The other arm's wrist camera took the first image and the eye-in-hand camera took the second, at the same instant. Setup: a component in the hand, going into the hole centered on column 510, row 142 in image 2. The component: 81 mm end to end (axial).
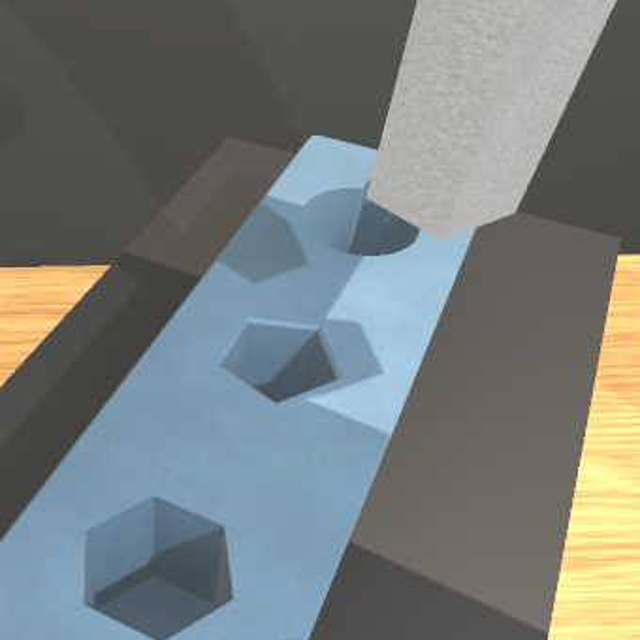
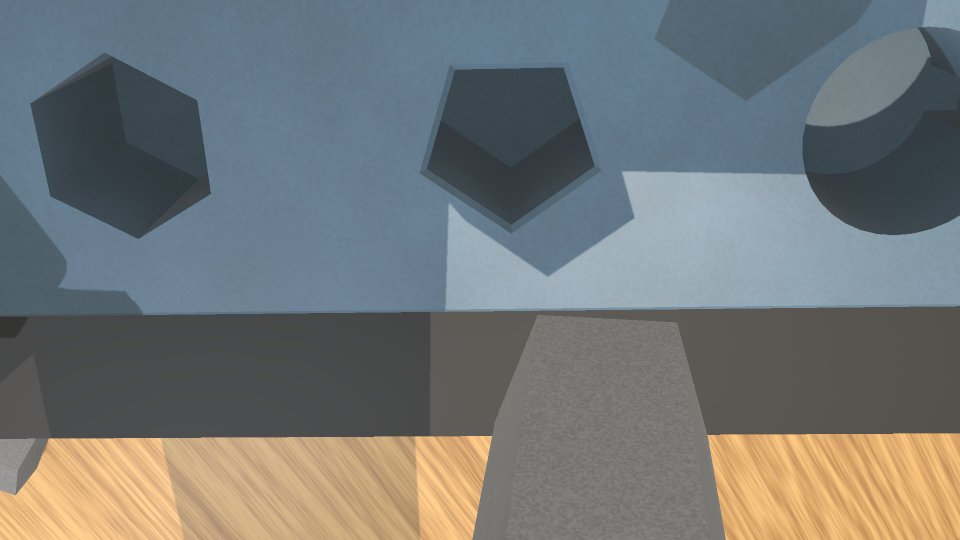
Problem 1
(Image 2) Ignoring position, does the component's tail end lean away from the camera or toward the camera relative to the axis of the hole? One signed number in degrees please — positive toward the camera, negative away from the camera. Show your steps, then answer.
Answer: If it were straight, the component would be seen about 32° from end-on
It's seen about 32° from end-on
Its tail end leans 32 - 32 = 0°
Answer: 0
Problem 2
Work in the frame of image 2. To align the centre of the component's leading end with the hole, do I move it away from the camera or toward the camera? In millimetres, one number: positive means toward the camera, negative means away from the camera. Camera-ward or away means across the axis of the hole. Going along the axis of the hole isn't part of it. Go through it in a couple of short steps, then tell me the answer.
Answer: Image 2: tip at (601, 399), hole at (510, 142)
Image 1: tip at (438, 190), hole at (279, 356)
Let g be the gap along the axis, d the offset away from image 2's camera, and s the offset to the right in image 2
s ≈ 9.3 mm
In image 2 it looks 32.9 mm out along the axis: 0.27 g + 0.96 d - 0.11 s = 32.9
In image 1 it looks 36.5 mm out along the axis: 0.73 g - 0.1 d + 0.68 s = 36.5
Solving: g = 44.5 mm, d = 22.8 mm
Answer: 22.8
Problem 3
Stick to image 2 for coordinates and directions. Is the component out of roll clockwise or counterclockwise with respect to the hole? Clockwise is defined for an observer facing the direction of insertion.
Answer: Clockwise
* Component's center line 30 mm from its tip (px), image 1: (496, 31)
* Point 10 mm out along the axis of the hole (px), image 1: (285, 324)
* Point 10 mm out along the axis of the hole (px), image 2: (510, 160)
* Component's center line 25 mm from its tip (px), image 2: (601, 527)
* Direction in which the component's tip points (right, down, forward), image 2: [0.12, -0.41, 0.90]
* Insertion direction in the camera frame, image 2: [0.03, -0.39, 0.92]
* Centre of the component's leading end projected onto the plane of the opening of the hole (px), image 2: (578, 265)
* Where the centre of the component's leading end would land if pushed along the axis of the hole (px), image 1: (381, 356)
